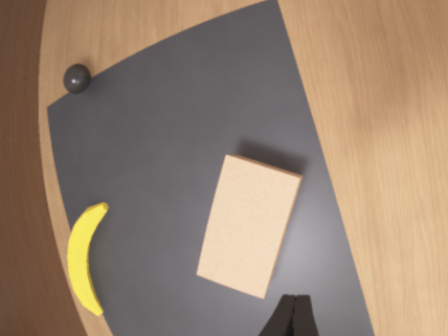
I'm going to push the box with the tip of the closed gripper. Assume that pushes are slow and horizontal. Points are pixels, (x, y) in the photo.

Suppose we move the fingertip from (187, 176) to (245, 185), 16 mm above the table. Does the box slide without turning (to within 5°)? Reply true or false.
false
